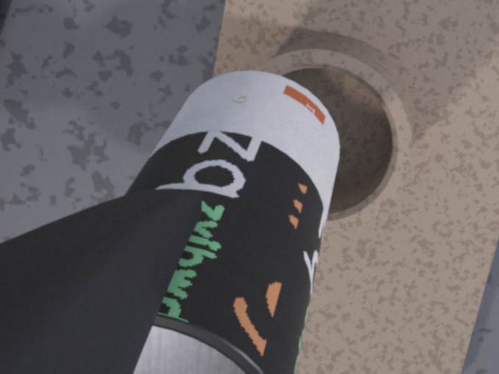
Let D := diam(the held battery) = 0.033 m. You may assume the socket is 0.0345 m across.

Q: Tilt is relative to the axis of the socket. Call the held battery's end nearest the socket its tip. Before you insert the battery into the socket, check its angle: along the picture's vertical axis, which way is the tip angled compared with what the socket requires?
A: Up

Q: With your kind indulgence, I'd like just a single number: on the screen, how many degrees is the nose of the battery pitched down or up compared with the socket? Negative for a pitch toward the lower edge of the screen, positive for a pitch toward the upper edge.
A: +16.1°

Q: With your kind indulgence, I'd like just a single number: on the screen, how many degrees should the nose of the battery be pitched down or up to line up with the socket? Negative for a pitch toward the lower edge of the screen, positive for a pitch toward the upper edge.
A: -16.1°

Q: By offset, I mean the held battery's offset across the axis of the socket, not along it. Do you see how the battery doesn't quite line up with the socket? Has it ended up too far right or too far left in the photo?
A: It's ended up too far left.

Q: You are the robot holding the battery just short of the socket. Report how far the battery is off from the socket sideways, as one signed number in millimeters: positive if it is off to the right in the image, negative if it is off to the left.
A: -9.0 mm

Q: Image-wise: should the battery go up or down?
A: Down
